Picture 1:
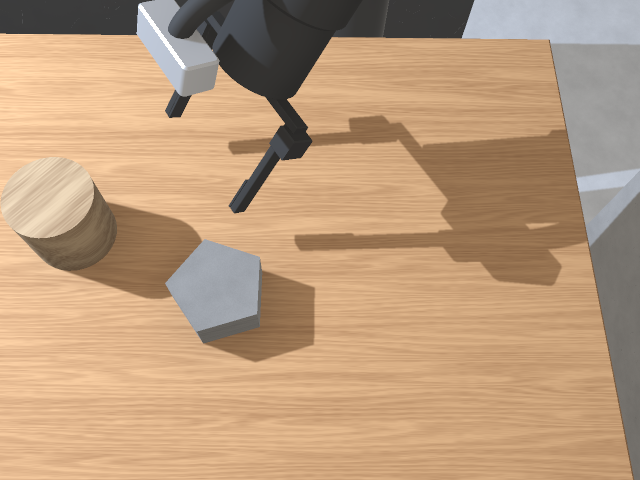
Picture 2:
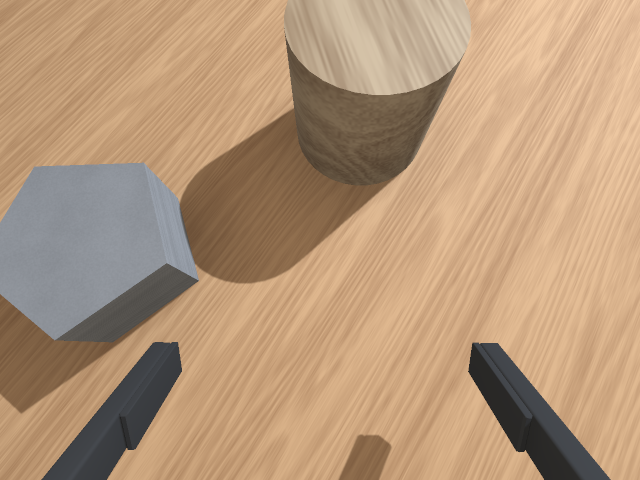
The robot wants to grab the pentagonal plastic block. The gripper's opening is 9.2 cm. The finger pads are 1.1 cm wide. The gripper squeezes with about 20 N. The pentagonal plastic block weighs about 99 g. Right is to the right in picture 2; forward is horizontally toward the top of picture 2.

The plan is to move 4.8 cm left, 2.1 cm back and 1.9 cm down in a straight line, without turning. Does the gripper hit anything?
No.
